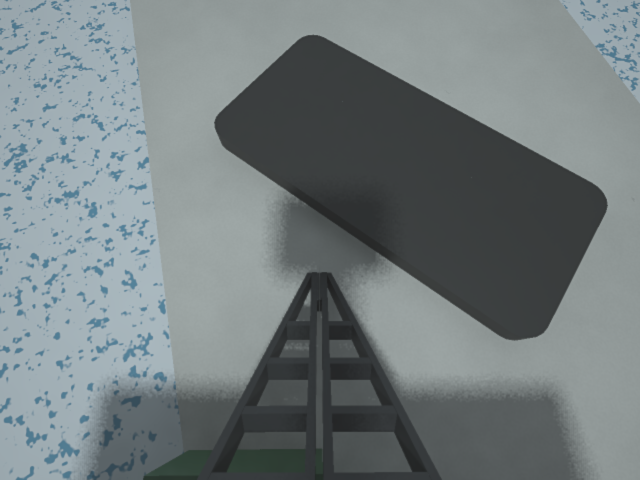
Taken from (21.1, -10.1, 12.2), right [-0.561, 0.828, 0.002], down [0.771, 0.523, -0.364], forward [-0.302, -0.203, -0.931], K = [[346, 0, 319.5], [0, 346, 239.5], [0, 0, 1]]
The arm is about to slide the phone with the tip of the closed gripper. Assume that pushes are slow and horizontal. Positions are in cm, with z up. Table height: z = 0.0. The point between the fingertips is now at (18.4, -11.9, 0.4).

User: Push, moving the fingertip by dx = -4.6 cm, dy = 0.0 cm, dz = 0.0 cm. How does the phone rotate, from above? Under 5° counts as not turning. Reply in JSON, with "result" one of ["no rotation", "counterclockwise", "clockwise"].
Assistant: {"result": "no rotation"}
